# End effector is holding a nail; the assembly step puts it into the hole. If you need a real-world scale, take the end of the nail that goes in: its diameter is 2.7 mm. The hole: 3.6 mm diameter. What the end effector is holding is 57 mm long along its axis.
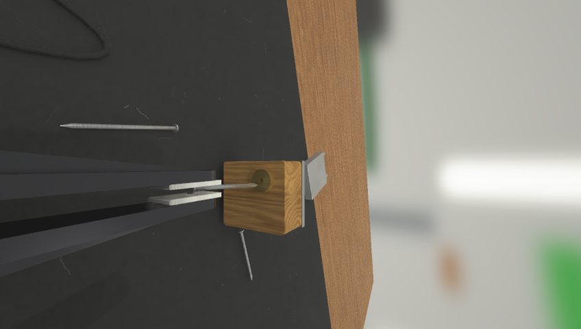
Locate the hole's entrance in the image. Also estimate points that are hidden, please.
(261, 180)

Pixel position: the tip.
(257, 185)

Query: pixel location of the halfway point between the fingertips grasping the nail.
(211, 187)

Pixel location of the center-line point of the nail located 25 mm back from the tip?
(234, 186)

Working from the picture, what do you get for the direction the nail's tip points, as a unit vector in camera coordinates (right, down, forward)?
[0.44, 0.06, 0.90]

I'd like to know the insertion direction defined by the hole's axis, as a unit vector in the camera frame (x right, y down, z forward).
[0.50, 0.00, 0.87]

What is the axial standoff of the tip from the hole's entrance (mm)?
2

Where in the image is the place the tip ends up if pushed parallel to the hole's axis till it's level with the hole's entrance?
(259, 184)

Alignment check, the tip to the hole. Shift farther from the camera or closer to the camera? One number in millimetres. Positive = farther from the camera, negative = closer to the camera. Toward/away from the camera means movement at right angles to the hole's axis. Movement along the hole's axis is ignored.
-2

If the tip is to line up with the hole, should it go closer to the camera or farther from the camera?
closer

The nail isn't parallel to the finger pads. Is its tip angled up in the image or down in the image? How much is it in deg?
3° down

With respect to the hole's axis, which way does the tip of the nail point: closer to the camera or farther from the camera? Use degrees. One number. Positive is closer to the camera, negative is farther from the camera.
-4
